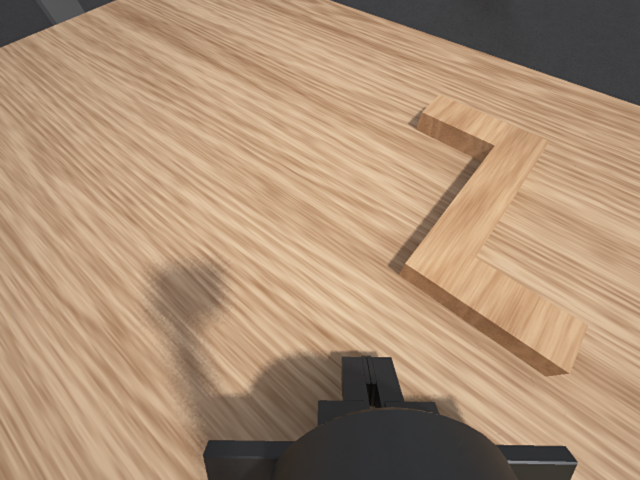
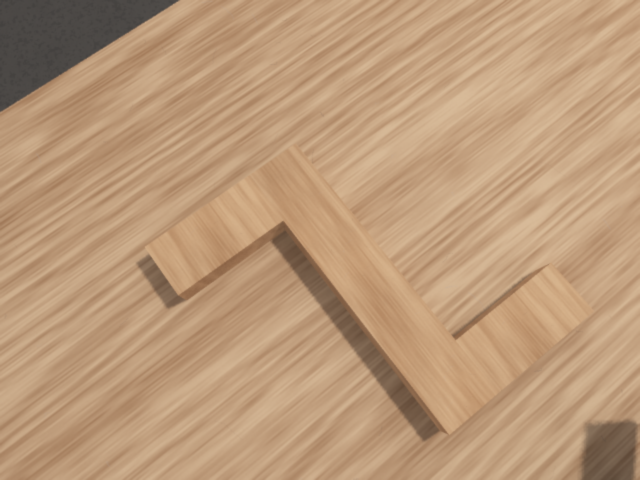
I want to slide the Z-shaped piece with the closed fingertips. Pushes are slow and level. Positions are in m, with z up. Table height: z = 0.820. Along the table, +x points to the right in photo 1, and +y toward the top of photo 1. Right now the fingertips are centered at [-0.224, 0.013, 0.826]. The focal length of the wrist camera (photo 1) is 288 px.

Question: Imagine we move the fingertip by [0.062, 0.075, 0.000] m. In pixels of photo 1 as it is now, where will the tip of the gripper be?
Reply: [453, 237]

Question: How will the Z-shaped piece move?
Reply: It slides along with almost no turn.

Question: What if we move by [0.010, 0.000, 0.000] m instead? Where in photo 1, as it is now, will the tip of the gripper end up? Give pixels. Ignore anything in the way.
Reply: [384, 366]

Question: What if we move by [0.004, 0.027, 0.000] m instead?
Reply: [368, 313]

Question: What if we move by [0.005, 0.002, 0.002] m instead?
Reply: [375, 361]
